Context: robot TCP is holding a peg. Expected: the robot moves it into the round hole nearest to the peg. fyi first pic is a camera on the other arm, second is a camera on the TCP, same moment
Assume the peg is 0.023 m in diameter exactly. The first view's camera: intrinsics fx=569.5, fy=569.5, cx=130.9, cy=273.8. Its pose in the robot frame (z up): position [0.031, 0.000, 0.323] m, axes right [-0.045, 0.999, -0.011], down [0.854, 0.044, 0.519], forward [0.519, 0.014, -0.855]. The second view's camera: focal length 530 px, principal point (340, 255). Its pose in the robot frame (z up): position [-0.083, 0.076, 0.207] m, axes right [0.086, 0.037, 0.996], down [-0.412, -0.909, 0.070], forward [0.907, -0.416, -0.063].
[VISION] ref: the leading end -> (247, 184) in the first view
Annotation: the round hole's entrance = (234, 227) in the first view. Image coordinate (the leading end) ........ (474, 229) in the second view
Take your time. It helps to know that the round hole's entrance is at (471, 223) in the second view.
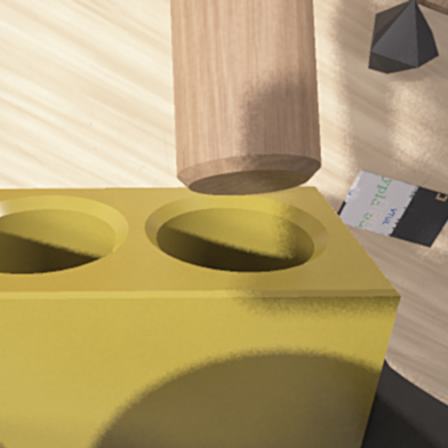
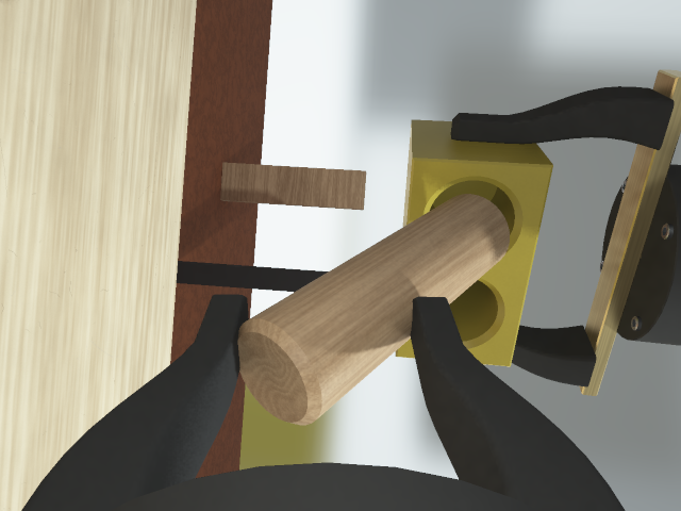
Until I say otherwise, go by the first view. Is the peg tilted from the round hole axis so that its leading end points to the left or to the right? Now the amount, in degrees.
Right, 8°
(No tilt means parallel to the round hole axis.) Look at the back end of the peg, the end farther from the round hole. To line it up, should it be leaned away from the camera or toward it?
Toward it
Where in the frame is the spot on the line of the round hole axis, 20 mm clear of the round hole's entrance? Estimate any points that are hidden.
(245, 108)
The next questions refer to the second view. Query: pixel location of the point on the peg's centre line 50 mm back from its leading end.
(374, 302)
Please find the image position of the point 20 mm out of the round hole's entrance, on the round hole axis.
(479, 252)
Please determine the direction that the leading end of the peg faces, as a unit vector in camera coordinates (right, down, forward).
[0.64, -0.37, 0.68]
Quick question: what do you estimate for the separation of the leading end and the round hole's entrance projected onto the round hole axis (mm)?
8 mm
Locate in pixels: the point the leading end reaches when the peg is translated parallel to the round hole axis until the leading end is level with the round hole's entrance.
(472, 219)
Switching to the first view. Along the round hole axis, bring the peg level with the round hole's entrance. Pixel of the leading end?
(243, 227)
